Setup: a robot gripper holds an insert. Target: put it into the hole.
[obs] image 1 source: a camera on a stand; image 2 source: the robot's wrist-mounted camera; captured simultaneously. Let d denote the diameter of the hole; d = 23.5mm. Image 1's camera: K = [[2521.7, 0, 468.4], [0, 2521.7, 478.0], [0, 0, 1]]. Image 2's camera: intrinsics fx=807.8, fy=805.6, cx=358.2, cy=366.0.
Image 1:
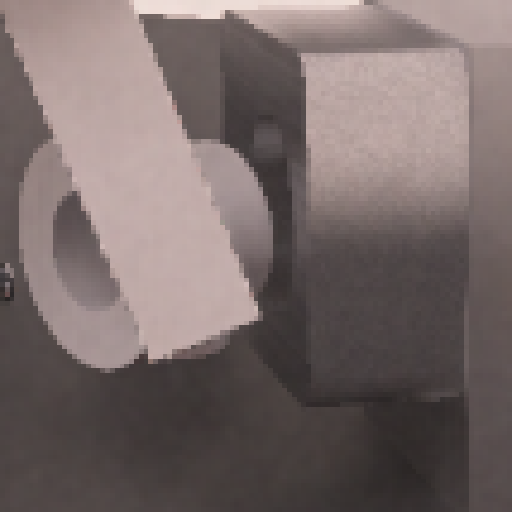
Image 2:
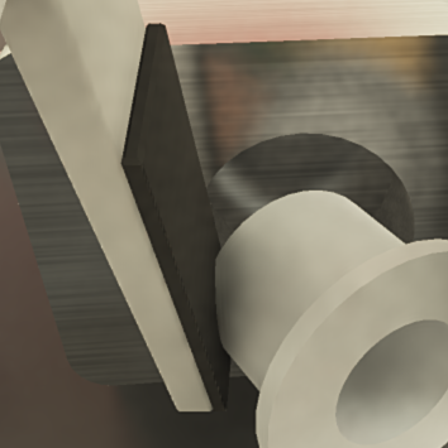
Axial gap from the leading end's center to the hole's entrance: 6 mm
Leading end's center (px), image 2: (293, 279)
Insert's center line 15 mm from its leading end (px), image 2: (377, 362)
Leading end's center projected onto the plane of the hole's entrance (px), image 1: (268, 222)

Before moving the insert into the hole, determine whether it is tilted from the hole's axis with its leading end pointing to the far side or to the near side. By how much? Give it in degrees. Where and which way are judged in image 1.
Far side, 27 deg

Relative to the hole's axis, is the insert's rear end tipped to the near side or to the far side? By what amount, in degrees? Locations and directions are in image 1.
Near side, 27 deg
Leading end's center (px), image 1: (218, 224)
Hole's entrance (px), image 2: (306, 236)
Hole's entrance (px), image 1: (271, 213)
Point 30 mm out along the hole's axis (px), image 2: (330, 438)

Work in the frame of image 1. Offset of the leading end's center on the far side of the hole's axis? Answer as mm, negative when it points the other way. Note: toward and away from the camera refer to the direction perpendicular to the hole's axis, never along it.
2

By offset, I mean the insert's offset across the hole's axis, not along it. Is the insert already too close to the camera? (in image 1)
No

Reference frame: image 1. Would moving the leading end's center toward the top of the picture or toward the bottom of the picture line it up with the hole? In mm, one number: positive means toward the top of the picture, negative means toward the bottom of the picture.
1

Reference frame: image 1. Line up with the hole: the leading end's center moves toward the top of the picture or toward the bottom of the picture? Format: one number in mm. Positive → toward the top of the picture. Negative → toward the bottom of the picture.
1

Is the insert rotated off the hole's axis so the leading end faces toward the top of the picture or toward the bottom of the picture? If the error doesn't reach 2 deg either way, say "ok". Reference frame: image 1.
Up

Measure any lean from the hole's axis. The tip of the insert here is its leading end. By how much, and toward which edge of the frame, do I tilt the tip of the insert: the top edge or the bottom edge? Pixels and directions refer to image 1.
7° toward the bottom edge
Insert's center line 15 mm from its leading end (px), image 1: (113, 246)
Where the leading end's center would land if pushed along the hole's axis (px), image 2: (290, 248)
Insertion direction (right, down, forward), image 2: [-0.11, -0.65, 0.75]

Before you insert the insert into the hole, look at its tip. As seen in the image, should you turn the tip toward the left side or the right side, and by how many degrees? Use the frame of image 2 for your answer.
The right side, 28 degrees

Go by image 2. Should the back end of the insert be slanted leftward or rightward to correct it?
It should be slanted leftward.
